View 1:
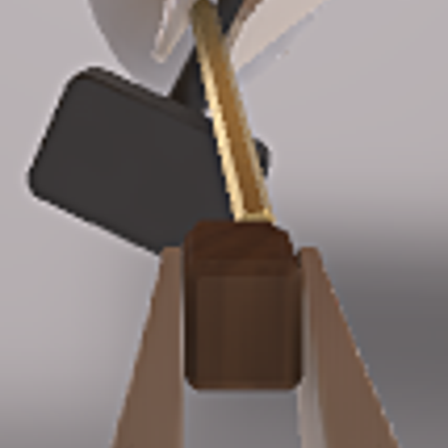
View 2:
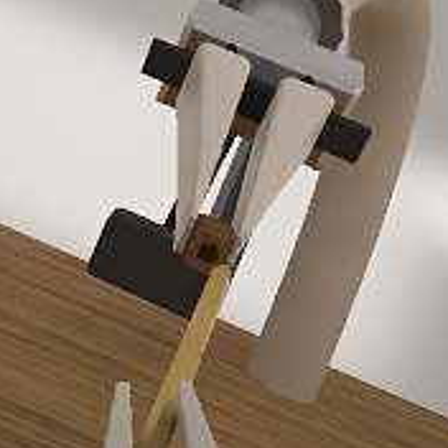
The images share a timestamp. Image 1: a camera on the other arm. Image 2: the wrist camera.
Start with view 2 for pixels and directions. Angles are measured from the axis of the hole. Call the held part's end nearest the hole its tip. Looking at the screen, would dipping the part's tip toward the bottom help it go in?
Yes
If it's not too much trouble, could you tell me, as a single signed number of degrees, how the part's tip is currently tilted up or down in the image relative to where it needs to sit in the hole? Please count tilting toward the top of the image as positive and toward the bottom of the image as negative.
+13°
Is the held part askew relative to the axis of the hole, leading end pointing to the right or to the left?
Right
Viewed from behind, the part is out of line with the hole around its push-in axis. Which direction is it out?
Counterclockwise
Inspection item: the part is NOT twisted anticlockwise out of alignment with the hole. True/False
False
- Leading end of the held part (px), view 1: (256, 225)
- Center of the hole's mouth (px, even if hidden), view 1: (234, 265)
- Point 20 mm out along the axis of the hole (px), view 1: (228, 226)
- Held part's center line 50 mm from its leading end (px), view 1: (219, 77)
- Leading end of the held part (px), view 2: (222, 273)
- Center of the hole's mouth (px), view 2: (208, 253)
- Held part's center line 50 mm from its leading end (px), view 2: (181, 373)
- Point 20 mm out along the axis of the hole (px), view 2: (207, 267)
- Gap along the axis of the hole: 21.1 mm
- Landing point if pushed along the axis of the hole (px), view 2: (221, 258)
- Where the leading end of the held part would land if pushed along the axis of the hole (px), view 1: (266, 267)
